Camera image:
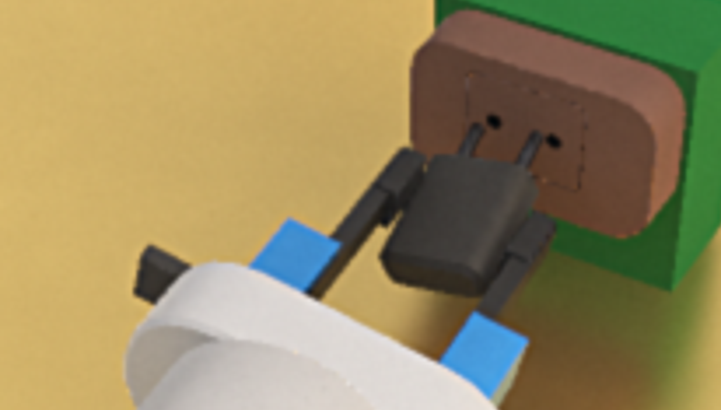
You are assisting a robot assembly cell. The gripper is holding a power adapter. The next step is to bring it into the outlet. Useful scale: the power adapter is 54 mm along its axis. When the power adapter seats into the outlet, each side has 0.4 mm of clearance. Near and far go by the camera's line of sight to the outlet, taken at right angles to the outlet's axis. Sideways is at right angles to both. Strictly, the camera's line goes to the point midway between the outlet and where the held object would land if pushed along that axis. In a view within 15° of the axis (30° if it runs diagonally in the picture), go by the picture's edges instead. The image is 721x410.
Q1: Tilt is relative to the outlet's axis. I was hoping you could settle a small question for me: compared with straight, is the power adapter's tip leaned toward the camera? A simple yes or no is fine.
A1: Yes

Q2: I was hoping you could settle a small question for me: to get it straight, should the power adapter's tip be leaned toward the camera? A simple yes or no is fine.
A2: No

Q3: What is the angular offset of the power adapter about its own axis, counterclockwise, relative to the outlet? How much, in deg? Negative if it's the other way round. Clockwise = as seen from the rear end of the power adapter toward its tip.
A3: 13

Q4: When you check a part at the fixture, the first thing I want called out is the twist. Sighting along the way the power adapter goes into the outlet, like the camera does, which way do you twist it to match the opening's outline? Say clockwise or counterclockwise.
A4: clockwise

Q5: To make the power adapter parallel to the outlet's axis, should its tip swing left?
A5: No

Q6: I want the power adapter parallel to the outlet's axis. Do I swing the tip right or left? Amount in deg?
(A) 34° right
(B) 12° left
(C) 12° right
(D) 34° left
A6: C

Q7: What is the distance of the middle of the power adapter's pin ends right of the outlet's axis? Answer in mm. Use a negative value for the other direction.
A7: -3.4
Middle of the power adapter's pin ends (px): x=508, y=130
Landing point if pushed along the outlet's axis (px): x=510, y=127
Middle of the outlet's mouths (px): x=523, y=131
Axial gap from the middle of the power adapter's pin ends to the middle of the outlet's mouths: 1.4 mm
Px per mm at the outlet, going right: 3.5

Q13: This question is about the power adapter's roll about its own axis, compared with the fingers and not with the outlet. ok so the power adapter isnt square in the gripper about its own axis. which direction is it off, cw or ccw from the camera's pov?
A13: ccw

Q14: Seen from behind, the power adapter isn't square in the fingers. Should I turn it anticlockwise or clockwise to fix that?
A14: clockwise

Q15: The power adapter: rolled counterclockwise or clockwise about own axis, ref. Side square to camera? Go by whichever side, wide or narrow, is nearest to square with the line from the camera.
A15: Counterclockwise
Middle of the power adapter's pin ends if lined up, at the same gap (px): x=521, y=133
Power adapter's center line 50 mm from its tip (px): x=435, y=267

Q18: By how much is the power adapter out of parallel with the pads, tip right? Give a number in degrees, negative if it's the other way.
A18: -4
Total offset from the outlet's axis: 4.1 mm
